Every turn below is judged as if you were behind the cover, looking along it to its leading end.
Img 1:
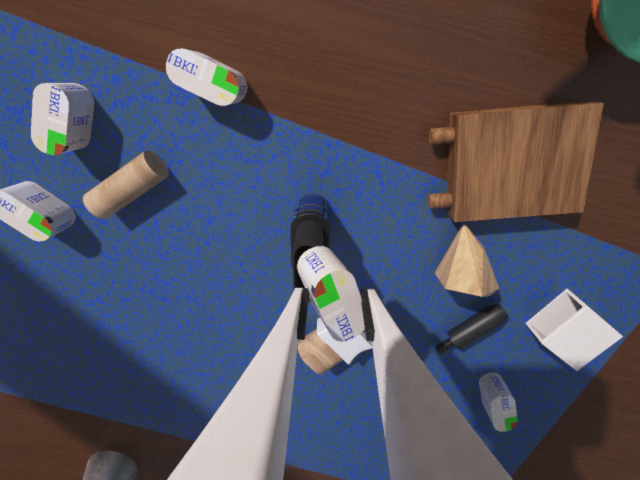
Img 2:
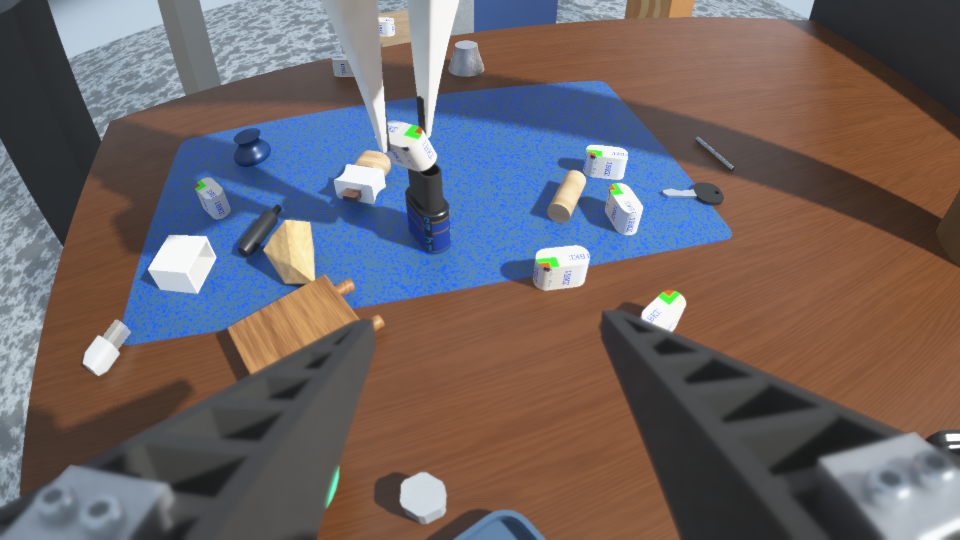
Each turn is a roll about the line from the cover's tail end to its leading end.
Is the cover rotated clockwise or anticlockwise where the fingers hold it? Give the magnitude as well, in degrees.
anticlockwise, 19.8°

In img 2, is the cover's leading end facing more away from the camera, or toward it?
away

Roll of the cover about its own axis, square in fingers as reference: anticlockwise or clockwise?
anticlockwise
